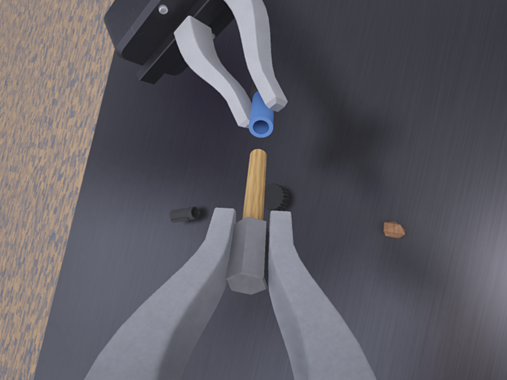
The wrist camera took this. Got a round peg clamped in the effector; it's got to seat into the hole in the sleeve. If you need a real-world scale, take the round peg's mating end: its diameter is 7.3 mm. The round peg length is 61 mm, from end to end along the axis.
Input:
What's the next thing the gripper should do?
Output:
It's lined up and straight, so push it straight in.
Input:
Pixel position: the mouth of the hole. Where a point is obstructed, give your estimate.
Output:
(260, 127)
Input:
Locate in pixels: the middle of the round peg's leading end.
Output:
(258, 155)
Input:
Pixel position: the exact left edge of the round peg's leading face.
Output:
(250, 155)
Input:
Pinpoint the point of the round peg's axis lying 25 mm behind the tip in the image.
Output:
(254, 196)
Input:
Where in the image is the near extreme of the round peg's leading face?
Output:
(258, 149)
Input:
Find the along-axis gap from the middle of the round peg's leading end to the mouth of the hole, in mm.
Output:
23
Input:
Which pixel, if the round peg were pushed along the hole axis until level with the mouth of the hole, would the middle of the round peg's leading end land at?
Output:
(260, 127)
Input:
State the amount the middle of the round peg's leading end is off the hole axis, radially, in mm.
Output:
0
